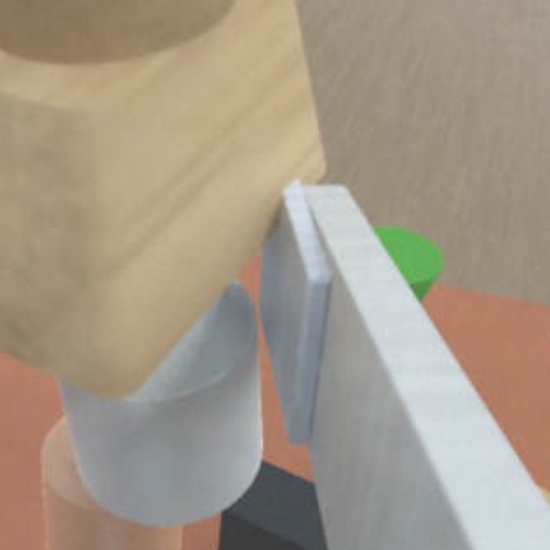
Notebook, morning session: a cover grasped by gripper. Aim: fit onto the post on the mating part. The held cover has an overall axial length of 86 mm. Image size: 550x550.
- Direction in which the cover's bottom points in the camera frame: [0.12, 0.78, 0.61]
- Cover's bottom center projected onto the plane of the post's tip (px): (168, 456)
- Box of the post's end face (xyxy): [55, 401, 171, 489]
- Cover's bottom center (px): (168, 447)
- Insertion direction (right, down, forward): [-0.01, 0.81, 0.58]
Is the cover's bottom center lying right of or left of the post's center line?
Right
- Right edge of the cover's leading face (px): (262, 443)
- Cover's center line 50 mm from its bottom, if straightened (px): (185, 97)
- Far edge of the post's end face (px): (115, 401)
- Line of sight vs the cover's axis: 40 deg
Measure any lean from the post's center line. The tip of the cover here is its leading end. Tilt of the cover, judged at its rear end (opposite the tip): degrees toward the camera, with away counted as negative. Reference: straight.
3°
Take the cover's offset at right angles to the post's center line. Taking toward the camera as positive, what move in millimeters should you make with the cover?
-2 mm
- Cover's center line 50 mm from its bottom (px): (122, 112)
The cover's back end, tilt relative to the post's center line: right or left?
Left
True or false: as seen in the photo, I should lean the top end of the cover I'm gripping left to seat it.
False
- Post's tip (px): (113, 443)
